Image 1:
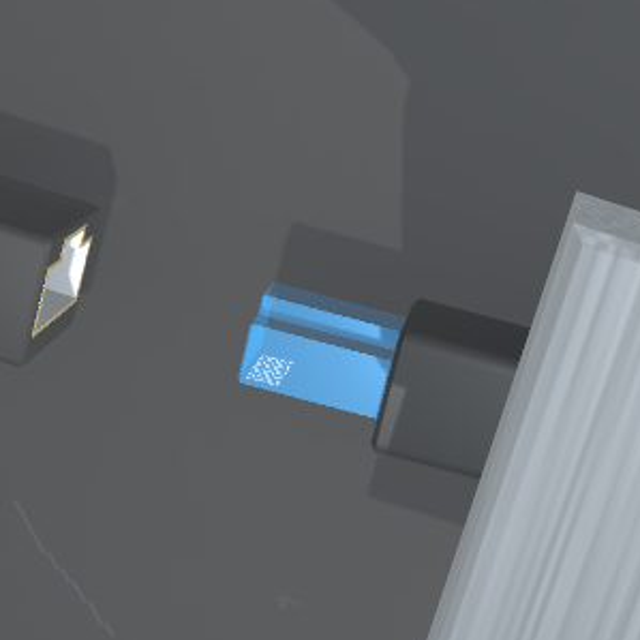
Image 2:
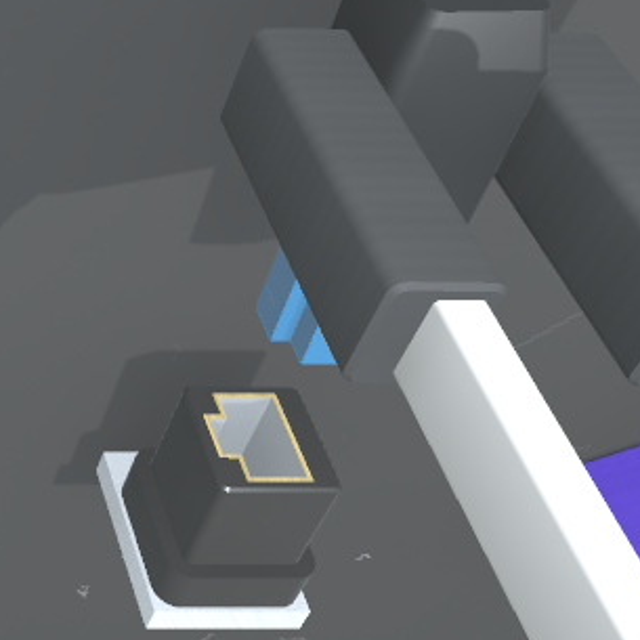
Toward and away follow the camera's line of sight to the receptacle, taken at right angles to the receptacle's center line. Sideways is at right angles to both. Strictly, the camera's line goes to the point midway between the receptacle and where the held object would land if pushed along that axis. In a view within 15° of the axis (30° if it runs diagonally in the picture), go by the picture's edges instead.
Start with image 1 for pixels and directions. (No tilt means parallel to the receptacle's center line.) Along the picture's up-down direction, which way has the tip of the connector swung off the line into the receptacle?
Downward

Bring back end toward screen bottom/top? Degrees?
Toward screen bottom, 2°

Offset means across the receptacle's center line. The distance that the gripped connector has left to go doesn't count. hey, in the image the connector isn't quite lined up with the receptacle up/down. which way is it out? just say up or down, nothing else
up

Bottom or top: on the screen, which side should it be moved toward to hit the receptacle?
bottom

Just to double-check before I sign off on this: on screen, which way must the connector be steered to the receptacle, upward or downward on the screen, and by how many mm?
Downward, 1.0 mm
